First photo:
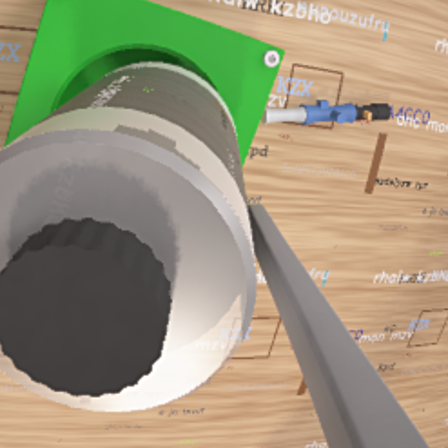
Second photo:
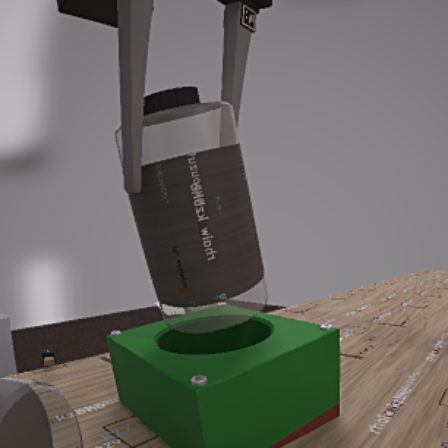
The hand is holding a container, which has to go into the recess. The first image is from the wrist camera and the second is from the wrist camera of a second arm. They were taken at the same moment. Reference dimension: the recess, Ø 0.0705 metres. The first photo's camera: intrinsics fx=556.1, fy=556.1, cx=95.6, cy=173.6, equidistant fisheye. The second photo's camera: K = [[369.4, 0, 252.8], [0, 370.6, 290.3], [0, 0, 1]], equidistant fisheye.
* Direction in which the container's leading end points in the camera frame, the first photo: [0.20, -0.30, 0.93]
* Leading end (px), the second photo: (216, 307)
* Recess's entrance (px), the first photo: (138, 134)

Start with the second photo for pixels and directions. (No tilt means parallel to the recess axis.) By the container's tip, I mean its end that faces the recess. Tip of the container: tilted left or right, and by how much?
Right by 8°

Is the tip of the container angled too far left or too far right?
Too far right
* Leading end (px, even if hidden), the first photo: (152, 145)

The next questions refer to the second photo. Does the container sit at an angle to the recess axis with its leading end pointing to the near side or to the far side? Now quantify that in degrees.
10° to the far side

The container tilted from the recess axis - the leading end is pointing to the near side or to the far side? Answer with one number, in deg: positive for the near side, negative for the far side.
-10
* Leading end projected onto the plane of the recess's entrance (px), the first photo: (148, 136)
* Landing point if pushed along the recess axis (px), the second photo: (218, 329)
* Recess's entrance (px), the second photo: (213, 331)
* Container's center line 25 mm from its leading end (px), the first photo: (144, 164)
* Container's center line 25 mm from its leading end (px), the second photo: (207, 269)
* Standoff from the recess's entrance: 14 mm

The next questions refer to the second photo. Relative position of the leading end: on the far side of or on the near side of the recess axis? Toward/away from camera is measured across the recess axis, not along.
Far side

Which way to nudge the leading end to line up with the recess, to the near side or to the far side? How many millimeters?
3 mm to the near side
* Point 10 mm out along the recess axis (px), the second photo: (211, 316)
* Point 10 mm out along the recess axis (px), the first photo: (140, 140)
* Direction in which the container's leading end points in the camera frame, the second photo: [0.18, 0.90, 0.39]

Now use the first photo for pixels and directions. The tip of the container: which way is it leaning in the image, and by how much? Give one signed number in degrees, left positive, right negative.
-13°
